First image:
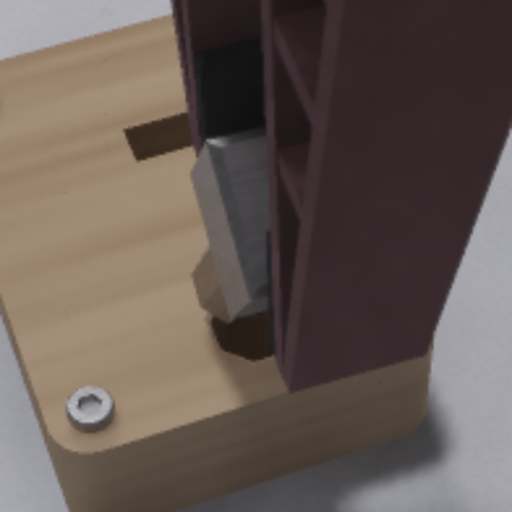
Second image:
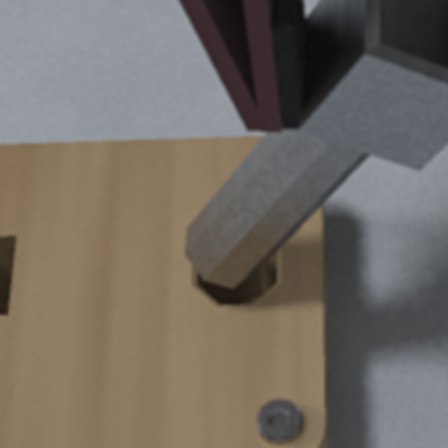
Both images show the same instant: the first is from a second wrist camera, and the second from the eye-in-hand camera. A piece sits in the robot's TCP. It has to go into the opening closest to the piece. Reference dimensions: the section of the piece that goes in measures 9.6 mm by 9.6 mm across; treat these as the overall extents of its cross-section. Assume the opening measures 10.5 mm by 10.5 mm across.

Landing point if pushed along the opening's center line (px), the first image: [236, 317]
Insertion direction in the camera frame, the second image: [0.00, 0.50, 0.86]
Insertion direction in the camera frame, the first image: [0.00, 0.50, 0.86]
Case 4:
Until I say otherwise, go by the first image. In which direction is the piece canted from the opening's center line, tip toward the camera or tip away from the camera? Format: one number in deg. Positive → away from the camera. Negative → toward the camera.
29.2
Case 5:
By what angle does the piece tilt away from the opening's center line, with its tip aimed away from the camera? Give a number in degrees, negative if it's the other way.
29.2
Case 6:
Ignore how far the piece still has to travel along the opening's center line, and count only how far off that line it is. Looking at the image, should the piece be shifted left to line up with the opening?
No
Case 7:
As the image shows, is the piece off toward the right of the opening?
No
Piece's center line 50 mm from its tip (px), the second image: [428, 21]
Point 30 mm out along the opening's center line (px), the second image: [212, 130]
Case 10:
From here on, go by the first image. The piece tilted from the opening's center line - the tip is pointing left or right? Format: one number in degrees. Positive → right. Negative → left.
-8.1
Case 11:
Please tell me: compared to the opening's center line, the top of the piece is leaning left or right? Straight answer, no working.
Right
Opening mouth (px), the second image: [236, 267]
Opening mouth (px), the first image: [255, 320]
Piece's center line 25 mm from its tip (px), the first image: [265, 246]
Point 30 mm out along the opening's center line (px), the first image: [248, 155]
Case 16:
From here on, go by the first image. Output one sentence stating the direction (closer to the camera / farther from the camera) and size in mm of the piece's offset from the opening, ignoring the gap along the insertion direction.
The piece is 1 mm farther from the camera.
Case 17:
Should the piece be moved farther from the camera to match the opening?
No
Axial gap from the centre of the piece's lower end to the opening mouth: 7 mm
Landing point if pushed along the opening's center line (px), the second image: [226, 281]
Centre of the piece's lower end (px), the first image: [234, 281]
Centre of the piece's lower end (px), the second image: [221, 251]
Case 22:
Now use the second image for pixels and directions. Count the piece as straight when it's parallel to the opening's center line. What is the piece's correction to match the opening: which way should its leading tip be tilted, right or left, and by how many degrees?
Right, 29.6 degrees
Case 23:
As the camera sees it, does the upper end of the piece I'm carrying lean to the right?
Yes
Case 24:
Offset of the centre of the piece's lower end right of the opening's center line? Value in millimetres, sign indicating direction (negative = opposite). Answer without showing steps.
-2
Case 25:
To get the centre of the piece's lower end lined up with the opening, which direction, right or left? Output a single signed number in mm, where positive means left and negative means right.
-2
